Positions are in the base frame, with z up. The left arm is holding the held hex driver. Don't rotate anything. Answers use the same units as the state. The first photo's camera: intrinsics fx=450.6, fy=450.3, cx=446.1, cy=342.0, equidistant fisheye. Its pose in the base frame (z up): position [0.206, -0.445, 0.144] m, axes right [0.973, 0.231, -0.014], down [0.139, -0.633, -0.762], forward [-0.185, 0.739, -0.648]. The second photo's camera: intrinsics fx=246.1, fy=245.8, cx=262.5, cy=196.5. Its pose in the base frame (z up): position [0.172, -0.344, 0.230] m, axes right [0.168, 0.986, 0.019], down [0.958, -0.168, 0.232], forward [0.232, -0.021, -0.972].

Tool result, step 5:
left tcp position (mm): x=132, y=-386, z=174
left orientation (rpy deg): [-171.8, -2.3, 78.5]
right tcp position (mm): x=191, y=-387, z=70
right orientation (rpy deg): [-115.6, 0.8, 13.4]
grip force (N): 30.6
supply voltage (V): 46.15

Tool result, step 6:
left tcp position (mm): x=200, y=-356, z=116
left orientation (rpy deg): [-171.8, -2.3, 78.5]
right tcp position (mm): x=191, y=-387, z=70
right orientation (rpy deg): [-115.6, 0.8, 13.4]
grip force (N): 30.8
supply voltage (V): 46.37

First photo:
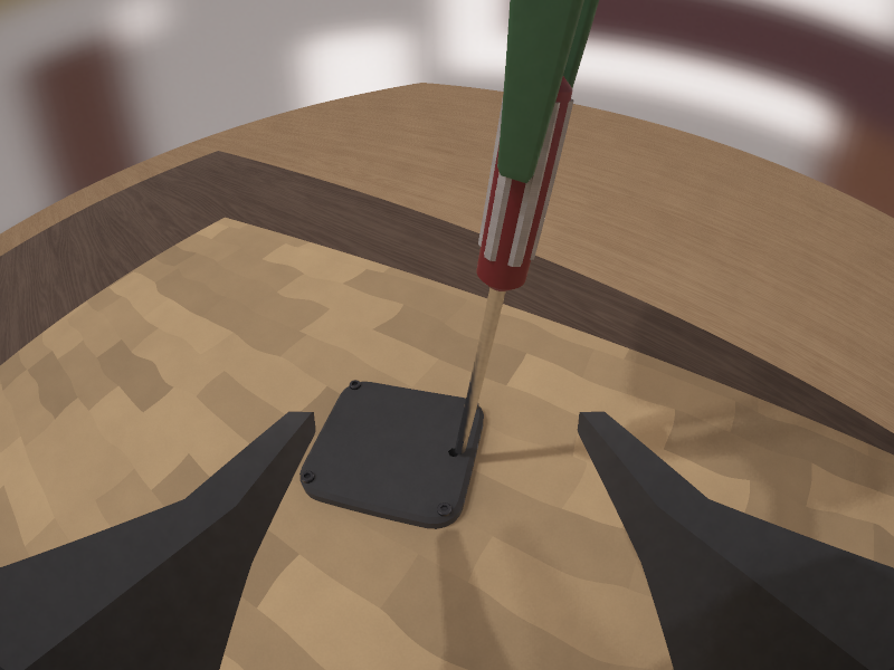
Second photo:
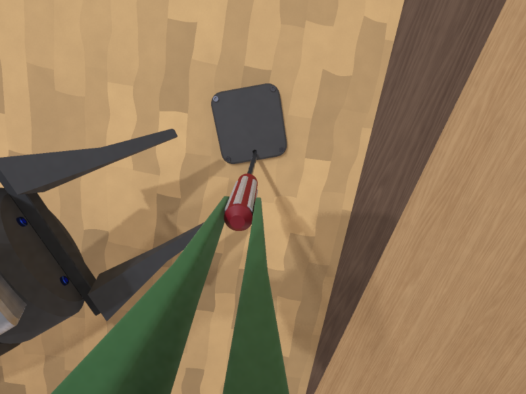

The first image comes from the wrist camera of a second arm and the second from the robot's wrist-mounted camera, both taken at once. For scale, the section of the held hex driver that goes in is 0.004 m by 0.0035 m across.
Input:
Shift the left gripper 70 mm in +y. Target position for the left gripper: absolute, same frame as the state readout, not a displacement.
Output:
x=200, y=-286, z=116

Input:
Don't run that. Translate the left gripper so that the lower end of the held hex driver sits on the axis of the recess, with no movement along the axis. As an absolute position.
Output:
x=198, y=-356, z=116
